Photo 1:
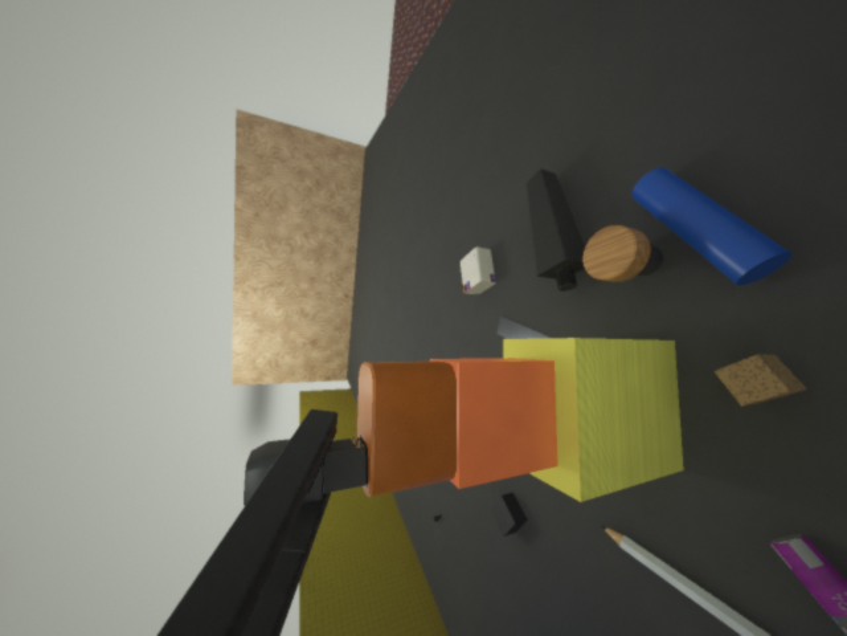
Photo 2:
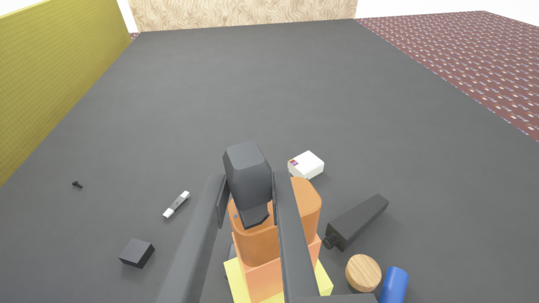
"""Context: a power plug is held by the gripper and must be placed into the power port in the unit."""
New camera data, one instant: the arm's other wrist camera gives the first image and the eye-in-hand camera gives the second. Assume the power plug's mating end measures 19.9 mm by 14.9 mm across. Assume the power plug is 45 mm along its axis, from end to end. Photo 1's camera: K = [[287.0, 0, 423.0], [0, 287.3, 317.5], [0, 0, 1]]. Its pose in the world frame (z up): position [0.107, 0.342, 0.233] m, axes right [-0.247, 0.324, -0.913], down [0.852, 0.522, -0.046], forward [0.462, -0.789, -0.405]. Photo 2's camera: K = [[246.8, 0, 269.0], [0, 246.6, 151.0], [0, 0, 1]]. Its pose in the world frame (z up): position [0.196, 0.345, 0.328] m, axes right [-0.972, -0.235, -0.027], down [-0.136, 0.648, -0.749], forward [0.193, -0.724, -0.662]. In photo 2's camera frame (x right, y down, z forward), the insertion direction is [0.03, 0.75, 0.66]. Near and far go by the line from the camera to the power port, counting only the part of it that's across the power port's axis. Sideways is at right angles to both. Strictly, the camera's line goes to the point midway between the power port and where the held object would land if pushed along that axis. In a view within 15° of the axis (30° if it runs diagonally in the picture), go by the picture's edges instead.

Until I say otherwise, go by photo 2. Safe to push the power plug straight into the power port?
Yes. It's lined up and straight, so slide it straight in.
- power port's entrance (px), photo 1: (363, 458)
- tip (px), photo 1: (361, 458)
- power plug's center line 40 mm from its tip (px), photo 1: (262, 474)
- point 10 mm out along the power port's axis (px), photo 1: (340, 461)
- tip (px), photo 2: (252, 209)
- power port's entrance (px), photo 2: (252, 210)
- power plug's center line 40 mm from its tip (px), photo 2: (246, 162)
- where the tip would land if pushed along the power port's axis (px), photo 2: (252, 210)
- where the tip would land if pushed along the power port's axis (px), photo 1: (362, 458)
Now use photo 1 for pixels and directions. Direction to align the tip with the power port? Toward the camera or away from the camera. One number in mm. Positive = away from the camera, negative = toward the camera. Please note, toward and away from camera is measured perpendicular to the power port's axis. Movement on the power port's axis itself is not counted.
0
